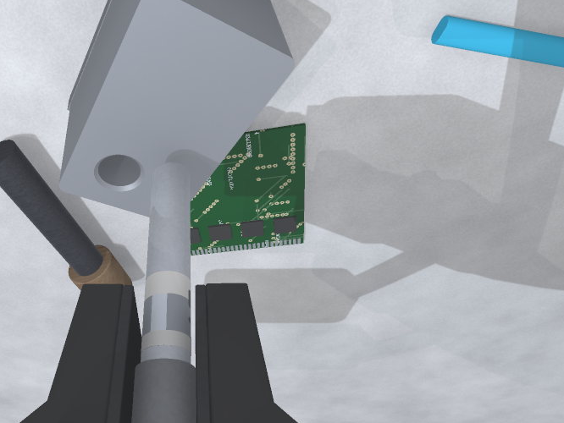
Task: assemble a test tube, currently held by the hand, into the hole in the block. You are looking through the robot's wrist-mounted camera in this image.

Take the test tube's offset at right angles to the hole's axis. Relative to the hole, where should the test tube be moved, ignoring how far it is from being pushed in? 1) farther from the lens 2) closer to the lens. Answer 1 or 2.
1
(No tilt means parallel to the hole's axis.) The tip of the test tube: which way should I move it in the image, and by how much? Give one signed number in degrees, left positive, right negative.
4°
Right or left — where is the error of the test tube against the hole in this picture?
Right
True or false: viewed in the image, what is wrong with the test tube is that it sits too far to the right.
True
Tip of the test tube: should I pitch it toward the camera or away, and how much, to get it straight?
Away, 2°
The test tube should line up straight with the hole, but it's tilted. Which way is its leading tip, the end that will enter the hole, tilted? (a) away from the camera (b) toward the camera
b
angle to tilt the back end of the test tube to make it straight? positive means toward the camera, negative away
+2°
